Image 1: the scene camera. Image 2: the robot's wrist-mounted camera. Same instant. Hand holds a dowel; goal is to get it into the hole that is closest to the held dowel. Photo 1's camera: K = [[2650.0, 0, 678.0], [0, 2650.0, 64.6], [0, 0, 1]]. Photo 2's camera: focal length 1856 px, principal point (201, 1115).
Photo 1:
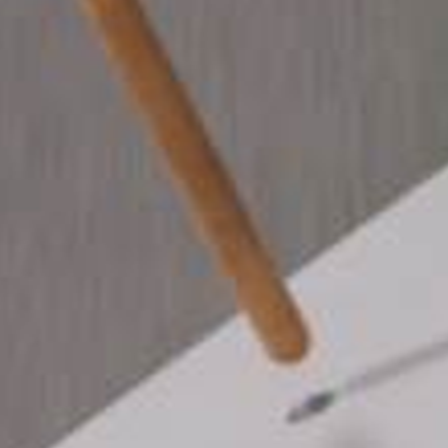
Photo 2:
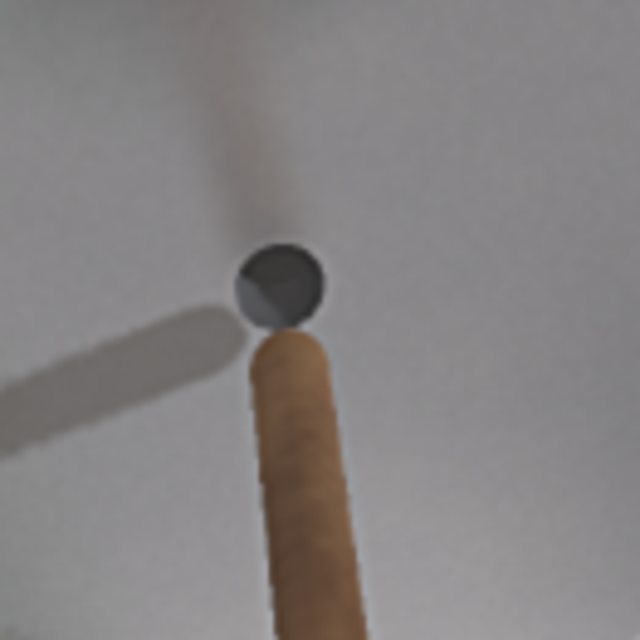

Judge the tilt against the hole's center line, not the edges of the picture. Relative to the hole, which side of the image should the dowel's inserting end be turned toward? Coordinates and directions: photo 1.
Right
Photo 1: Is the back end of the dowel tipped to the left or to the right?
right
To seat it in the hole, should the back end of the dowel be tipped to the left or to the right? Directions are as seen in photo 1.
left
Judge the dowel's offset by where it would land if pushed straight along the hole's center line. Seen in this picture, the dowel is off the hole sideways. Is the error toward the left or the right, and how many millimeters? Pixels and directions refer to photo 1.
Toward the right, 0.8 mm
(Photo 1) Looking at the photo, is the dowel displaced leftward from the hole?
No
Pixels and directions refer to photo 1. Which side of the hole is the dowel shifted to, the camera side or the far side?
The far side, 0.9 mm.
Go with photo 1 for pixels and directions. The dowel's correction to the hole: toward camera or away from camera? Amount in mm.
Toward camera, 0.9 mm.
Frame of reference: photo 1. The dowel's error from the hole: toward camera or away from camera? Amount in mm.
Away from camera, 0.9 mm.
